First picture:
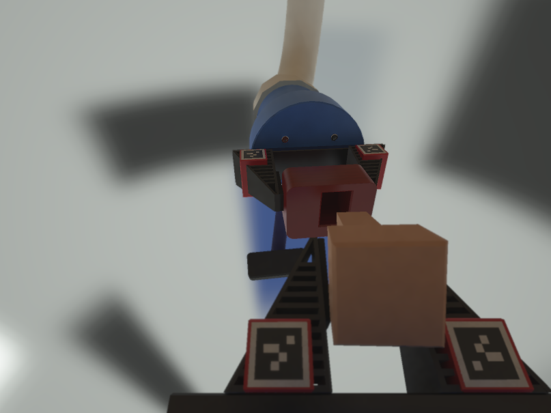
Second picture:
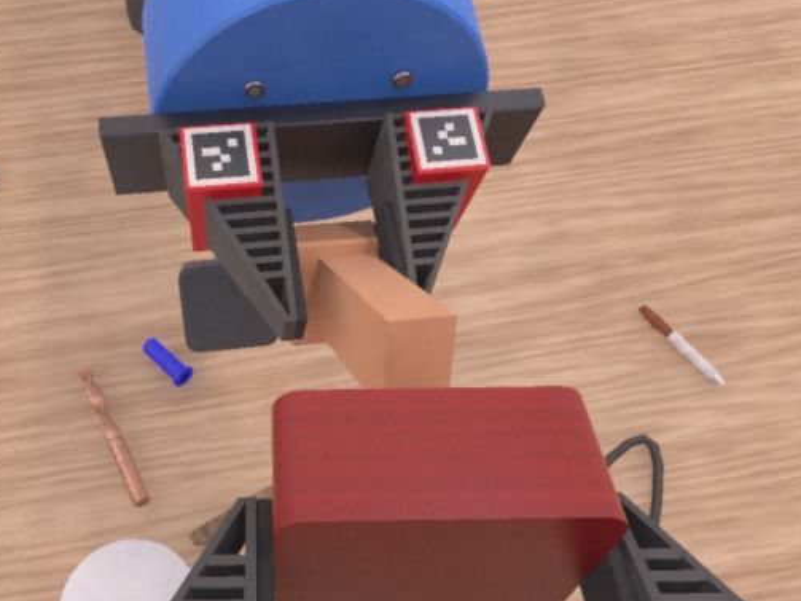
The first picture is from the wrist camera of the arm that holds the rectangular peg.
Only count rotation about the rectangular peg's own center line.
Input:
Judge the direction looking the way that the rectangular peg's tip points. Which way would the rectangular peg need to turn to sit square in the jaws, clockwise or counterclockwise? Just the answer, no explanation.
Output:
Clockwise
